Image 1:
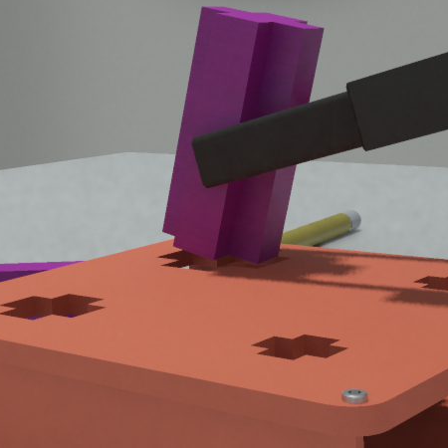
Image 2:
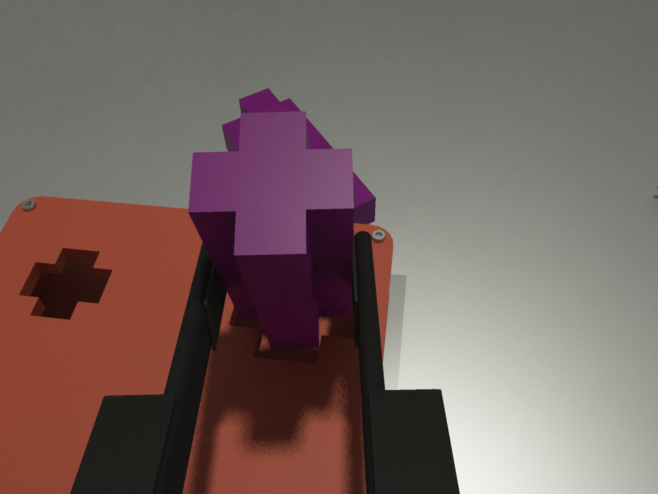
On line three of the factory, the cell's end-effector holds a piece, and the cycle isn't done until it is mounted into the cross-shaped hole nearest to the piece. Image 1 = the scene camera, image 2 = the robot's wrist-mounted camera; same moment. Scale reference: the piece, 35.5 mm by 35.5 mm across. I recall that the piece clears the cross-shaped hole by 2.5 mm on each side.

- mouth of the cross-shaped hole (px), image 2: (295, 305)
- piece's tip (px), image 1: (219, 243)
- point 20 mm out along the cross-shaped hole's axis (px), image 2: (291, 270)

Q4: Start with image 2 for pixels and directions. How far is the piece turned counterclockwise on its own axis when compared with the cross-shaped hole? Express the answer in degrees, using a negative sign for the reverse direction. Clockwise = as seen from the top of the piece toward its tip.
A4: 8

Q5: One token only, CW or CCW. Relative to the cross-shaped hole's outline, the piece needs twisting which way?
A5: CW
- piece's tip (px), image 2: (295, 295)

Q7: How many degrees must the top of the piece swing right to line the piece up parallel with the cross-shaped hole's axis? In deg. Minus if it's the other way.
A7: 2
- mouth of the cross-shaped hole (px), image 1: (222, 257)

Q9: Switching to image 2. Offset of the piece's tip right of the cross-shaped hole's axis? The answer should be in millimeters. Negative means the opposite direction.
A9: 0.4

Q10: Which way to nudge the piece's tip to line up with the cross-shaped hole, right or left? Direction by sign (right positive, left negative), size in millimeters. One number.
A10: -0.4
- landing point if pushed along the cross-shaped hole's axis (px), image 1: (220, 257)
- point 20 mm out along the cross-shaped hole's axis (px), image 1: (220, 196)

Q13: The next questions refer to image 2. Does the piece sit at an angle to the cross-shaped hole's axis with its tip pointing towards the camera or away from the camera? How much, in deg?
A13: away, 14°

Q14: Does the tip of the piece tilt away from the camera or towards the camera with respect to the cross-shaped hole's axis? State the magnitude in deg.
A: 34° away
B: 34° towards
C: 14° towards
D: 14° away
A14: D
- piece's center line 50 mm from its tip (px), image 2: (281, 228)
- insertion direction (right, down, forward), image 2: [0.03, 0.61, 0.79]
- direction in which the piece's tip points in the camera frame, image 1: [-0.15, 0.96, 0.24]
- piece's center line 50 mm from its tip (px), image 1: (247, 94)

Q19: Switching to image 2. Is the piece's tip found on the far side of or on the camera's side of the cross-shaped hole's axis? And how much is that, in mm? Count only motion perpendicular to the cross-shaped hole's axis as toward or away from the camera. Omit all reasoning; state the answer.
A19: far side, 1.1 mm
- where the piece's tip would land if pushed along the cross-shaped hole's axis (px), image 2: (296, 302)

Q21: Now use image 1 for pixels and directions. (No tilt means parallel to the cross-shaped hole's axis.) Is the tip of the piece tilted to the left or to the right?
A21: The tip is tilted to the left.

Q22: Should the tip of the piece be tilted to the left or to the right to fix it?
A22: The tip should be tilted to the right.
